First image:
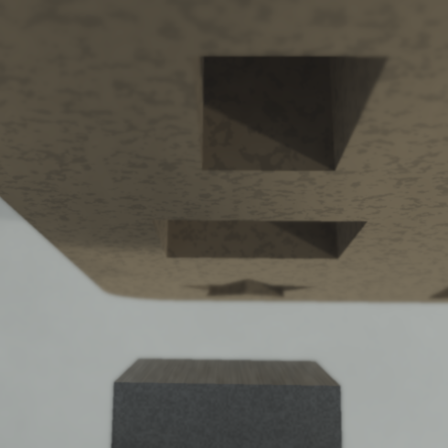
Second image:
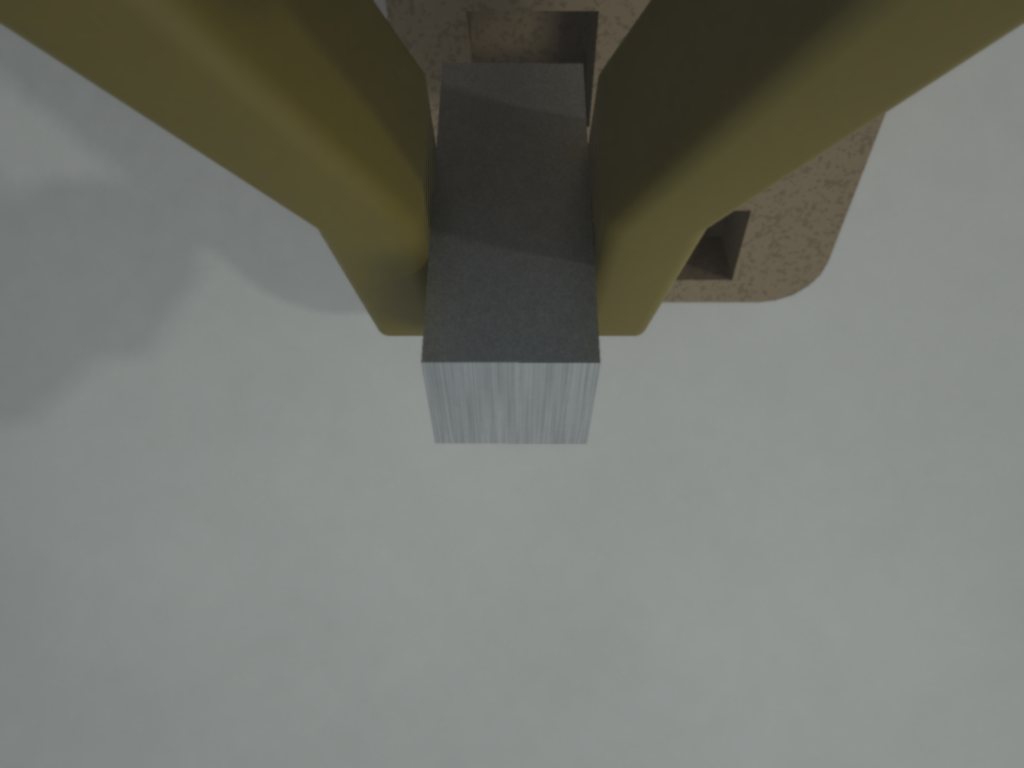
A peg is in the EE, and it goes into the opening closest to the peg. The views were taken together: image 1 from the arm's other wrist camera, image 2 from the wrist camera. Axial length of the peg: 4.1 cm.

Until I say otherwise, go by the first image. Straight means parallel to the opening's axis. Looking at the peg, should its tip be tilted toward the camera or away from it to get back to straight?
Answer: away
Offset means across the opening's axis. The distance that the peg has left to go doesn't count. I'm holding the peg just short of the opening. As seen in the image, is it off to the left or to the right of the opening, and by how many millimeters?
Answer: To the left, 2.4 mm
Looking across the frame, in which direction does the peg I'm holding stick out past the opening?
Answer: To the left.
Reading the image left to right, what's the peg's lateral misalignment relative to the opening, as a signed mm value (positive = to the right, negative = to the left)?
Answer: -2.4 mm
